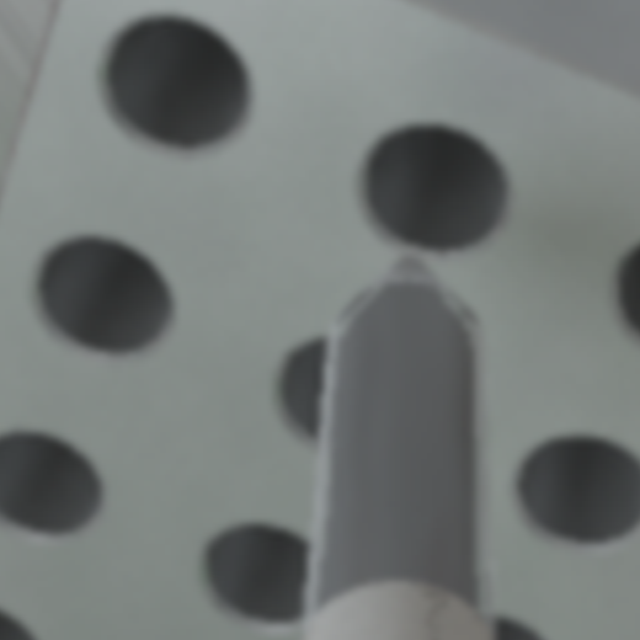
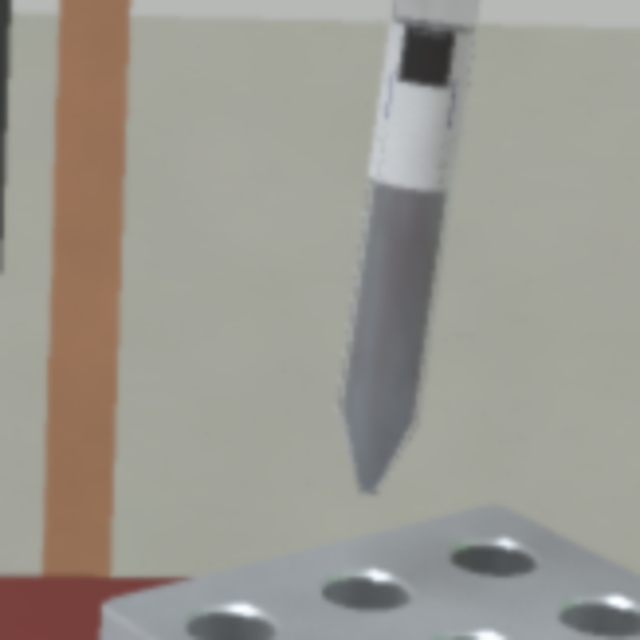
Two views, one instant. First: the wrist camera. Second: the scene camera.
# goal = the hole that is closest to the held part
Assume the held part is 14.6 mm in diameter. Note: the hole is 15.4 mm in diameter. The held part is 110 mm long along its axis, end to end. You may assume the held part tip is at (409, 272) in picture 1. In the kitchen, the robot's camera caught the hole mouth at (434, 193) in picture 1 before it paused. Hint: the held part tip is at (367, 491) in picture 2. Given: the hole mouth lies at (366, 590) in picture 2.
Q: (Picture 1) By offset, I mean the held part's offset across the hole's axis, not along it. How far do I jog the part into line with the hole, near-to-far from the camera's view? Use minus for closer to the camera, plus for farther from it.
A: +1.3 mm
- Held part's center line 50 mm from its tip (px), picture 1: (399, 613)
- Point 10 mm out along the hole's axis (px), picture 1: (417, 241)
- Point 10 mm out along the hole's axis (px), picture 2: (369, 536)
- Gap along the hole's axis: 18.0 mm
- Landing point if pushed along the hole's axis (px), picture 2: (362, 587)
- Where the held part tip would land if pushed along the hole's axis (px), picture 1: (439, 184)
